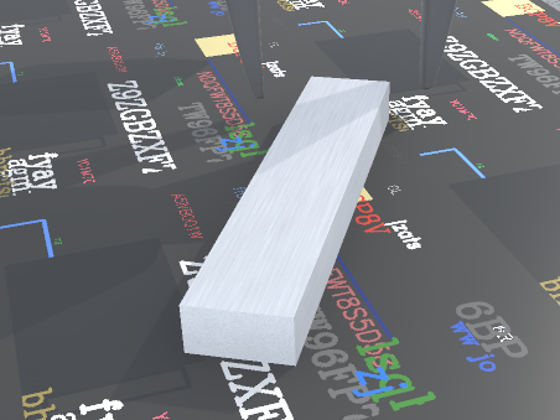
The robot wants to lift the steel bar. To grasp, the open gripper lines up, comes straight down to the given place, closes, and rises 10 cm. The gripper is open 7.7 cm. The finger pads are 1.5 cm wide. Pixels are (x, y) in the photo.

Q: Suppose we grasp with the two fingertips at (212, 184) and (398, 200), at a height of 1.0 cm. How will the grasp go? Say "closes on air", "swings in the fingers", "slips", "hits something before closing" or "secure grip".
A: secure grip
